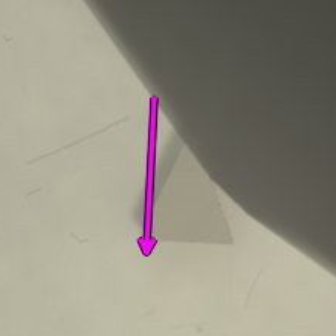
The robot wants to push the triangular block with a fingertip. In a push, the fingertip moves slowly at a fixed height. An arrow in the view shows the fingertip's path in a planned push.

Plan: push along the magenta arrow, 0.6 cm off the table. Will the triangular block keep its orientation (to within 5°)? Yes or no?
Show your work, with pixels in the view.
The push goes from (154, 98) to (146, 252).
In the view, it goes mostly down.
The center of mass is at (189, 204).
The push's line passes left of the center of mass.
Pushing down, left of the center of mass, turns it counterclockwise.
Answer: No
